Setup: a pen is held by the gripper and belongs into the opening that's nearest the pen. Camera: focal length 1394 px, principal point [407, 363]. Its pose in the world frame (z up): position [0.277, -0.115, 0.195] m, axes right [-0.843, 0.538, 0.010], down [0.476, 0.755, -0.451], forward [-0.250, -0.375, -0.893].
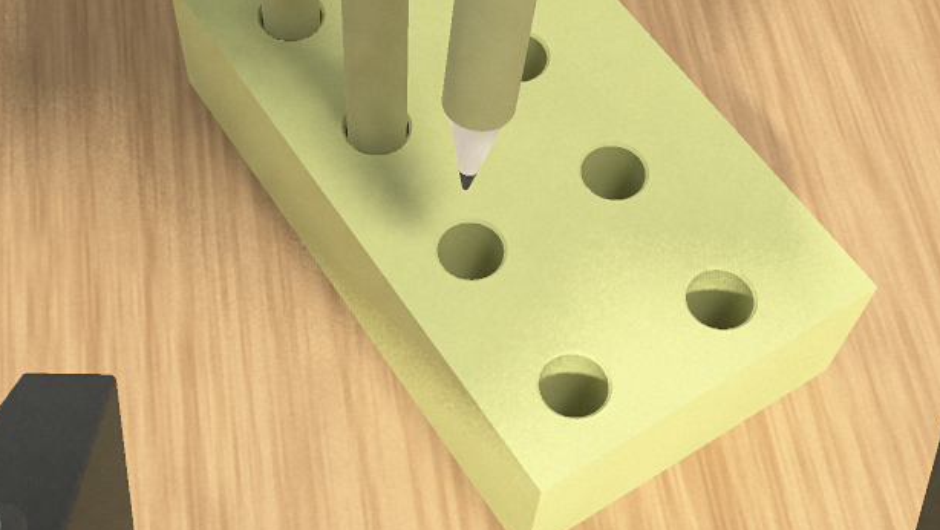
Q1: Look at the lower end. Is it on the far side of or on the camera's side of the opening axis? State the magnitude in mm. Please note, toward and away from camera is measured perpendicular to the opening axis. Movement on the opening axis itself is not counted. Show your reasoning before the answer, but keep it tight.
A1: Lower end at [465, 187], opening at [470, 249]
Gap along the axis ≈ 20.0 mm
Pushed straight in, it lands at [458, 267]
Its miss has a component of 19.1 px towards the camera
Scale that way ≈ 6.07 px/mm
Offset = 19.1 / 6.07 = 3.1 mm
Answer: camera's side, 3.1 mm
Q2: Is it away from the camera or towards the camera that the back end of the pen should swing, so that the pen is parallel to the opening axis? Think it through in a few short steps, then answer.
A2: If it were straight, the pen would be seen about 34° from end-on
It's seen about 40° from end-on
Its back end leans 40 - 34 = 6° away from the camera, so its lower end points towards the camera
Answer: towards
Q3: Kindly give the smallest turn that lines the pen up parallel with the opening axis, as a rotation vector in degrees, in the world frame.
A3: [-3, 6, 0]
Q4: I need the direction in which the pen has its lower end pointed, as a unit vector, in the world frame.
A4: [0.10, 0.05, -0.99]
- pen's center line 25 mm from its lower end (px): [487, 46]
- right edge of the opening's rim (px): [504, 252]
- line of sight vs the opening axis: 32°
